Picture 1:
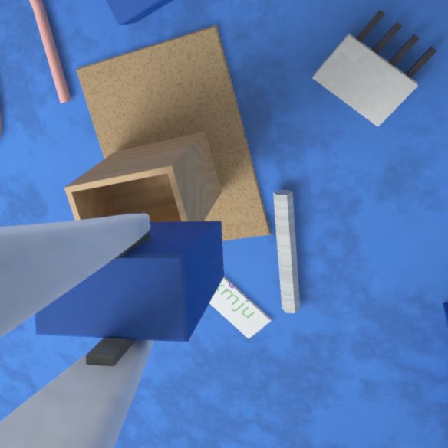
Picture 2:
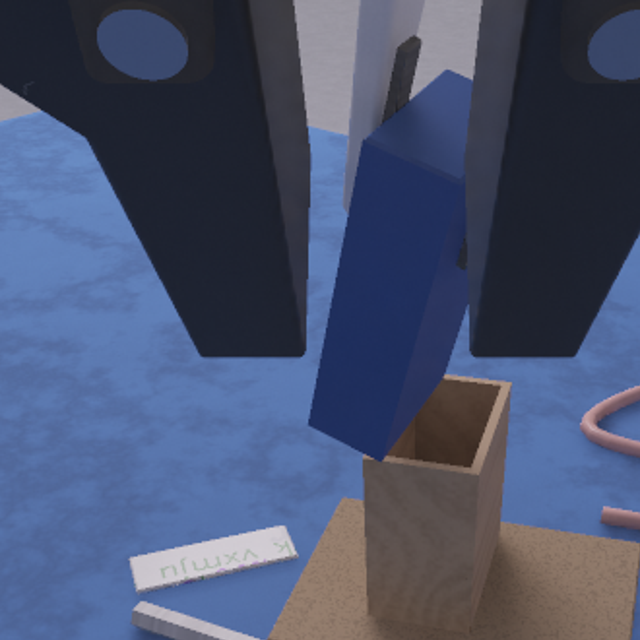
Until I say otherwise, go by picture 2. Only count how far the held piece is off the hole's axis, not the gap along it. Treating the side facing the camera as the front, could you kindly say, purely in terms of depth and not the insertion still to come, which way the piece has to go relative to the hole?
Toward the back
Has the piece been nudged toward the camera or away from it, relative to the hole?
Toward it
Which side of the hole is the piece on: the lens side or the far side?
the lens side
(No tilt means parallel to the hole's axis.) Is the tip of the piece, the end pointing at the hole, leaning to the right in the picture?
No
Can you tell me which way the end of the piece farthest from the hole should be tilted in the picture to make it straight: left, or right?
Left
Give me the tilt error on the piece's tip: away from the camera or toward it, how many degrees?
Away from the camera, 12°
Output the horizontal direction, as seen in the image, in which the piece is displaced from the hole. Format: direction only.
left
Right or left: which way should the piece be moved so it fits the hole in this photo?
right
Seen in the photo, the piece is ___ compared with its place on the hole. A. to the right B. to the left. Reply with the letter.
B
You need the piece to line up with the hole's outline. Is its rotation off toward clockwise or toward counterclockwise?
It's off toward clockwise.
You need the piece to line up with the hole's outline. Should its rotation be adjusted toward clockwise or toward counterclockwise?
It should be adjusted toward counterclockwise.
